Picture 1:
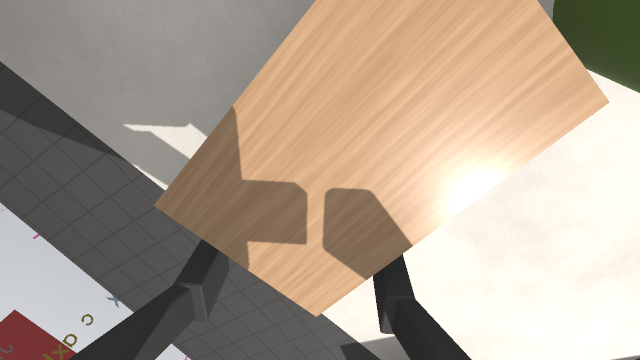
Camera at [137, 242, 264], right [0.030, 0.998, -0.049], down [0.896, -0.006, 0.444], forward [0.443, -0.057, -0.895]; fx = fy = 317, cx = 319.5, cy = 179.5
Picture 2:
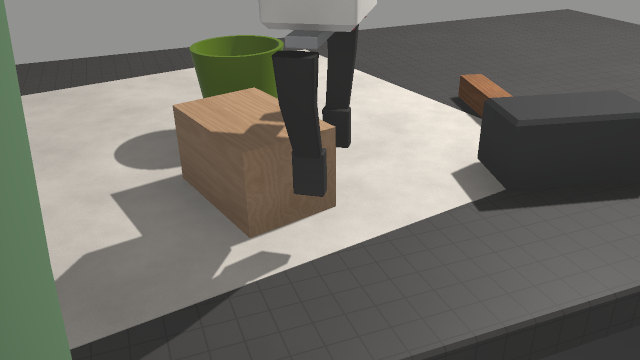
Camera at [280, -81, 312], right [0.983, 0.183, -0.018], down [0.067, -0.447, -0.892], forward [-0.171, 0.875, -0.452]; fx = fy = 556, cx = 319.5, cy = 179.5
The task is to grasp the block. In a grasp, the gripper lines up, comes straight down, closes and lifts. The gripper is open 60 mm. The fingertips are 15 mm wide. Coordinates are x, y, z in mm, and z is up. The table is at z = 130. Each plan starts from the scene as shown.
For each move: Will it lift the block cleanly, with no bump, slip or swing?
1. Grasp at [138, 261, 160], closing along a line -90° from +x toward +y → No.
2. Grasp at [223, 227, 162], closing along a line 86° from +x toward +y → No.
